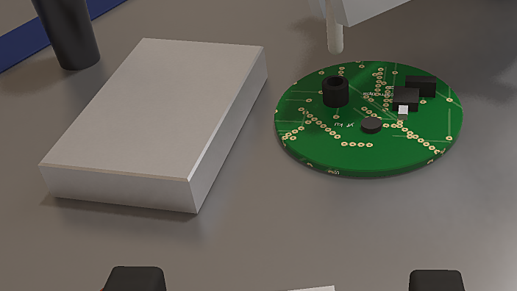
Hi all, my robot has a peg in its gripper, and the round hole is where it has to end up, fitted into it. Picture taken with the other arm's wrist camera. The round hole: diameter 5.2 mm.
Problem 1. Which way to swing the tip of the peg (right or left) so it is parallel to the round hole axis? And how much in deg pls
0°

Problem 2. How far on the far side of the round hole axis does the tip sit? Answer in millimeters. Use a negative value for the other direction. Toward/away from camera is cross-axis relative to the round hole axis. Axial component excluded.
0

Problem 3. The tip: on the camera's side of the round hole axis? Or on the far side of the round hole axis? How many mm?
0 mm

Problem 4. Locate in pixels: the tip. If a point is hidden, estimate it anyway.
(336, 53)

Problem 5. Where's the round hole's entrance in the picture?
(334, 81)

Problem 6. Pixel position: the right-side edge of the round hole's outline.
(343, 81)

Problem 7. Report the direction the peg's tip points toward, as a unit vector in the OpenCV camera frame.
[0.04, 0.72, 0.69]

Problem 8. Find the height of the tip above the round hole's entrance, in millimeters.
10 mm
